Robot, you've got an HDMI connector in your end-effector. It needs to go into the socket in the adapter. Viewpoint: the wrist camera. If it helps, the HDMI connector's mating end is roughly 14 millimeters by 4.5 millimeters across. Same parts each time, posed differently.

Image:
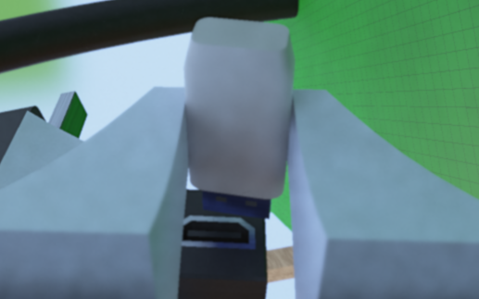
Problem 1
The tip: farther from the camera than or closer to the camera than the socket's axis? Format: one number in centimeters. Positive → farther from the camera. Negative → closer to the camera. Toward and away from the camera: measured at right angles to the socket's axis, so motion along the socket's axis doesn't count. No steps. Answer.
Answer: 0.31
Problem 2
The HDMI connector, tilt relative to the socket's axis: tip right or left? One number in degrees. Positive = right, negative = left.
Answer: 1
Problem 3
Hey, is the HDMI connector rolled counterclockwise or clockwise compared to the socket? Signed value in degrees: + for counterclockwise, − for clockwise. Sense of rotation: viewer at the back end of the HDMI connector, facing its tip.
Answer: -8
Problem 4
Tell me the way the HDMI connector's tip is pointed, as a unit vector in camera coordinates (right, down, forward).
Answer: [0.00, 0.84, 0.54]

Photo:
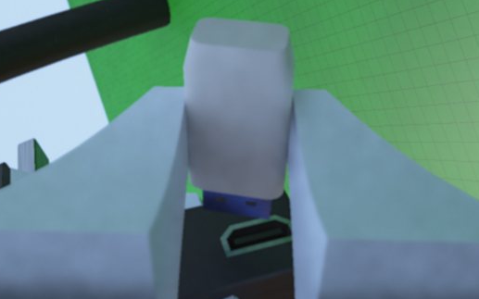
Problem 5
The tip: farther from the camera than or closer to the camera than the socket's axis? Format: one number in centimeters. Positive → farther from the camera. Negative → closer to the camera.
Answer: -0.19
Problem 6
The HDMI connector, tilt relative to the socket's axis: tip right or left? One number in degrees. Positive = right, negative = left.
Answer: 1
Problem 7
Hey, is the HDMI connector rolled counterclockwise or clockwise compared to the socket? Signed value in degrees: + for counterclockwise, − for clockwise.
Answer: -28
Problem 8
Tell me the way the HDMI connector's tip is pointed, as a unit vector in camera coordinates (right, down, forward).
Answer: [0.00, 0.84, 0.54]

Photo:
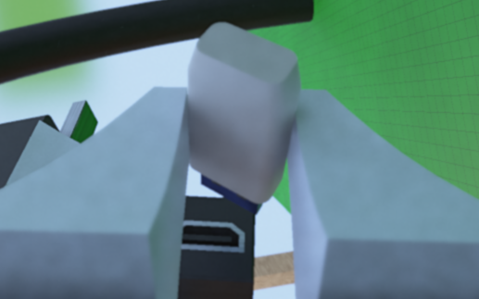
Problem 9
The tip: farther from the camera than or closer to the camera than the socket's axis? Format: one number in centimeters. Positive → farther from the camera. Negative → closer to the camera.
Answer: 0.15
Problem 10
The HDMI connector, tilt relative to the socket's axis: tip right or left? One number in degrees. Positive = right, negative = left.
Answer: -2
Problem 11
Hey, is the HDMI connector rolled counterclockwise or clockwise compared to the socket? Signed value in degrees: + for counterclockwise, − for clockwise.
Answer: -27
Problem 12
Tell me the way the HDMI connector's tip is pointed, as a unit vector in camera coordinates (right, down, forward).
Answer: [-0.04, 0.72, 0.69]

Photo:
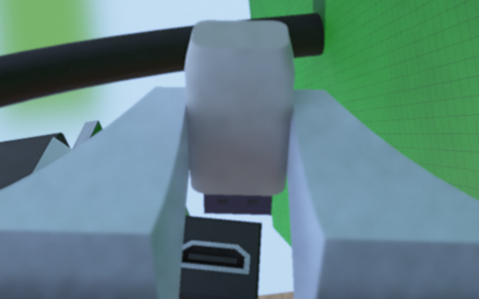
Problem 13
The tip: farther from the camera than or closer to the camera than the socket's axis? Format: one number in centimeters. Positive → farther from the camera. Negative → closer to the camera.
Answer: -0.20
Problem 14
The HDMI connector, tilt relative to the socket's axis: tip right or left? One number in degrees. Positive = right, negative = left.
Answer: 1
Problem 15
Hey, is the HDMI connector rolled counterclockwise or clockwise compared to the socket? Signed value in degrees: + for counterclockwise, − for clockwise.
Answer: 4
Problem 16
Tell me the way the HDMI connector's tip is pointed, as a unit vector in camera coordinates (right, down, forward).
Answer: [0.00, 0.84, 0.54]

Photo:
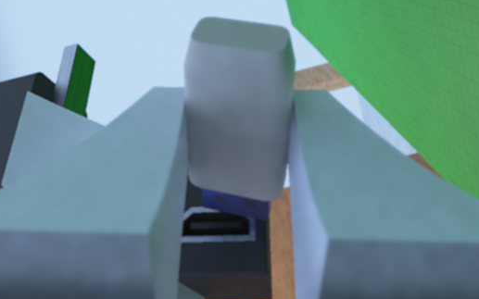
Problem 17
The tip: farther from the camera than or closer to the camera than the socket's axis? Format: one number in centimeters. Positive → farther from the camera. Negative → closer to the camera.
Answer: 0.02
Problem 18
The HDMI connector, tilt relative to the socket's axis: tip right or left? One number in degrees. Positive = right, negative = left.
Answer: -11
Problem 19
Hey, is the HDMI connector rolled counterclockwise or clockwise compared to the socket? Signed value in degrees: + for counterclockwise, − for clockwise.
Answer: -13
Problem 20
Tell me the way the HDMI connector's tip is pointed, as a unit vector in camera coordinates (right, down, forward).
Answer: [0.00, 0.84, 0.54]

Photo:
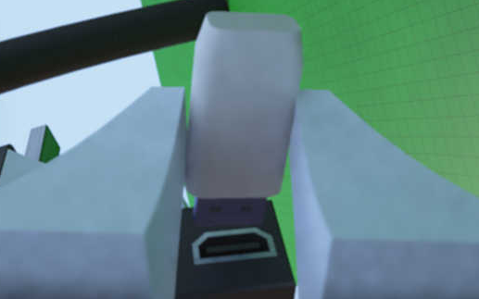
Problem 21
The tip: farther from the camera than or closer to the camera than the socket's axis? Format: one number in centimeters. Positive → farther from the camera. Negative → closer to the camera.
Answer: 0.04
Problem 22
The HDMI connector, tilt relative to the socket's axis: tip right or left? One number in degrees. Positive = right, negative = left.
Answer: -4
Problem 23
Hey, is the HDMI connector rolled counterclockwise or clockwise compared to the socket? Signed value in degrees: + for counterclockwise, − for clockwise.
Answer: 0
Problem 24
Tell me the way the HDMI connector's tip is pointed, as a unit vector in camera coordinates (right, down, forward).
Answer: [-0.10, 0.92, 0.39]
